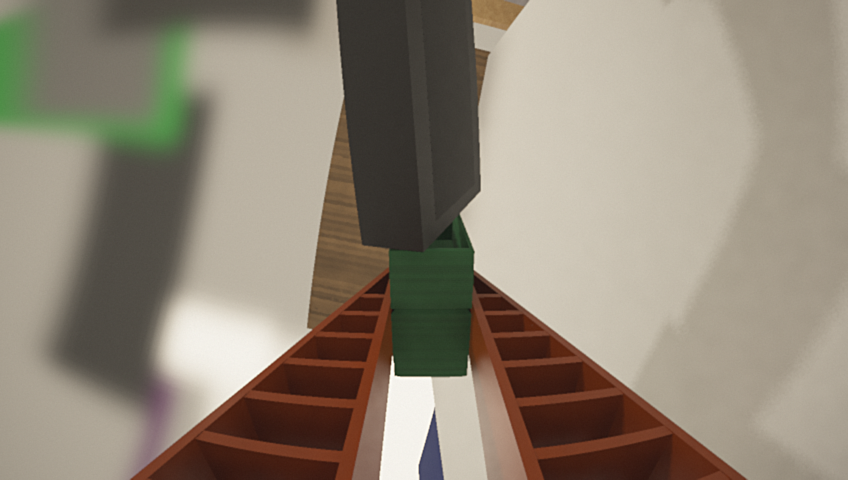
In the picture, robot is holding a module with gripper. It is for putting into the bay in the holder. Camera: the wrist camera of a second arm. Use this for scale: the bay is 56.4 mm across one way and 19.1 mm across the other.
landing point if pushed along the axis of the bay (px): (431, 224)
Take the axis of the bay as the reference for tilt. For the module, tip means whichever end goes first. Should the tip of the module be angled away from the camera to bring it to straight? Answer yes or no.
no
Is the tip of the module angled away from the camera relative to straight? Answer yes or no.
yes
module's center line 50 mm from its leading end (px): (420, 48)
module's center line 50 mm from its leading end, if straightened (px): (432, 50)
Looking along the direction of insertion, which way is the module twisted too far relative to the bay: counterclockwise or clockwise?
clockwise
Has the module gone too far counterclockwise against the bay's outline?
No
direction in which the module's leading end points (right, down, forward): [0.07, 0.92, 0.39]
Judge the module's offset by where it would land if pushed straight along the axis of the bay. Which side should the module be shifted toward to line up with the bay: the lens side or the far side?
the far side
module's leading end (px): (432, 214)
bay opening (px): (430, 220)
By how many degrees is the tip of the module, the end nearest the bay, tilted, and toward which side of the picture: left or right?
3.8° to the right
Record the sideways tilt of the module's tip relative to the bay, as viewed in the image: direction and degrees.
Right, 3.8°
